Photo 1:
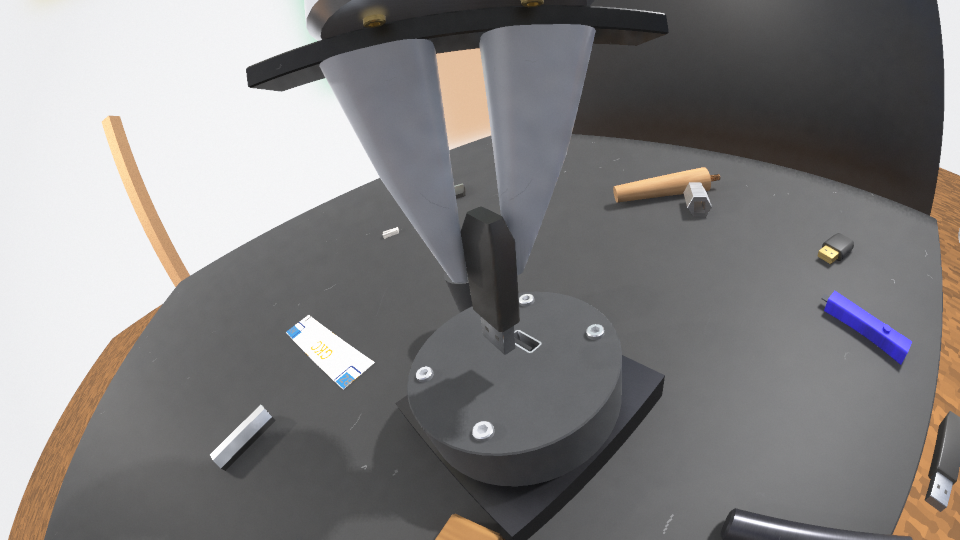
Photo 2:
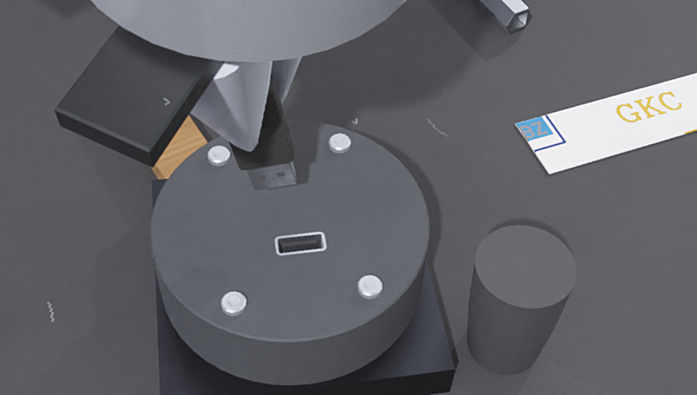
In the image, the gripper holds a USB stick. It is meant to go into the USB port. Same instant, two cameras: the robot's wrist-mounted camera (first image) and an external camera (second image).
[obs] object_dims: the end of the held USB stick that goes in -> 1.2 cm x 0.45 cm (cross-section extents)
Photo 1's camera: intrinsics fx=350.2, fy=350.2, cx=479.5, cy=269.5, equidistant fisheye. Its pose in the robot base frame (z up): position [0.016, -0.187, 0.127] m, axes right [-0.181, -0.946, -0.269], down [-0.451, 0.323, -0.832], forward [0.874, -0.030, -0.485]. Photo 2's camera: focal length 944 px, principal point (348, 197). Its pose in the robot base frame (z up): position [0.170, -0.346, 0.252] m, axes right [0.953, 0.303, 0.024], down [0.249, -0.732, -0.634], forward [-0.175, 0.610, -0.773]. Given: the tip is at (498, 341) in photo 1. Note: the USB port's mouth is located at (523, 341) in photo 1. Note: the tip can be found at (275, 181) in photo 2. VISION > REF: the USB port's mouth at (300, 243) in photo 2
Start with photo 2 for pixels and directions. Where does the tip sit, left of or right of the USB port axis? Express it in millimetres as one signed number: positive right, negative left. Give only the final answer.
-6.4
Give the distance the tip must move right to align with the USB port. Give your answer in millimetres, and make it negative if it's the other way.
+6.4
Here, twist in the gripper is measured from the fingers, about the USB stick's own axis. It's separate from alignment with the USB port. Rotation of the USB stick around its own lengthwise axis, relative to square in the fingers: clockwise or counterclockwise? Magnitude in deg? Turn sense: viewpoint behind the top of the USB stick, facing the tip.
32° counterclockwise
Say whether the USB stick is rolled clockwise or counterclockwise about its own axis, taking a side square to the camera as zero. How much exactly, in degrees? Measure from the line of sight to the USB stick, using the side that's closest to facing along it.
12° clockwise
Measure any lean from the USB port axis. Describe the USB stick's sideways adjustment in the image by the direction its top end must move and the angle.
Right, 9°
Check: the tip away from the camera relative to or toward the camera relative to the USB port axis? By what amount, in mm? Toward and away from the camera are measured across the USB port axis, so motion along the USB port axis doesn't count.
12.4 mm away
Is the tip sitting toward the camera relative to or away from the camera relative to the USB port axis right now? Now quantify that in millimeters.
12.4 mm away
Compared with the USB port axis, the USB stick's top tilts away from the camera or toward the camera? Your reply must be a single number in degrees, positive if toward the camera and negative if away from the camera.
+5
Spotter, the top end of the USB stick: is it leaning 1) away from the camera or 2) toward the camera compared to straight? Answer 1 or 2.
2
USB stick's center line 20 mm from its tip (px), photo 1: (493, 295)
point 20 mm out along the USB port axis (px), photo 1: (512, 299)
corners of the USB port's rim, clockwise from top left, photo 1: (507, 338), (517, 330), (540, 343), (530, 352)
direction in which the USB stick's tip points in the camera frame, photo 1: [0.11, 0.81, 0.58]
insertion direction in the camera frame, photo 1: [0.27, 0.83, 0.48]
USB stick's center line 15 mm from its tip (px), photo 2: (264, 149)
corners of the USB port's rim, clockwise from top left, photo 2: (276, 238), (321, 233), (324, 248), (279, 253)
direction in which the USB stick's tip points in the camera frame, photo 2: [0.13, 0.55, 0.82]
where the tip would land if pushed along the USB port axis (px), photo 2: (276, 210)
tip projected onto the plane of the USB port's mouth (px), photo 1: (507, 367)
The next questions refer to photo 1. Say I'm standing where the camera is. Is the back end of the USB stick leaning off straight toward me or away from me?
Toward
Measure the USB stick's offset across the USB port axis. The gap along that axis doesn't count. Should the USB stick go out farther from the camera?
Yes
